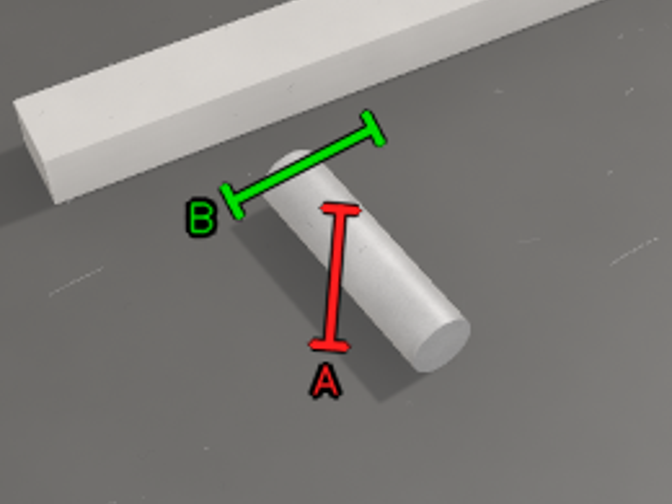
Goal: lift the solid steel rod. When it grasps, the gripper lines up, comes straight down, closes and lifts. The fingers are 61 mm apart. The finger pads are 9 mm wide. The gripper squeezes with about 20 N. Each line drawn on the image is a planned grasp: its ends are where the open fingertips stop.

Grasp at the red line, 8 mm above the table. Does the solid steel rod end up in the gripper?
No
